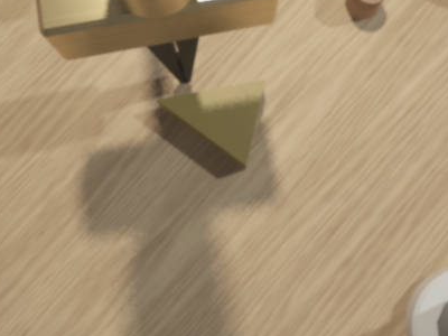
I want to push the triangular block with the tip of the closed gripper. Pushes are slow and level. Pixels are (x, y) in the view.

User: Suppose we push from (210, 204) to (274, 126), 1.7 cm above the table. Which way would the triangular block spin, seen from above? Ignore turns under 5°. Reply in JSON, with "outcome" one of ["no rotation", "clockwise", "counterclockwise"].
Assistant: {"outcome": "counterclockwise"}
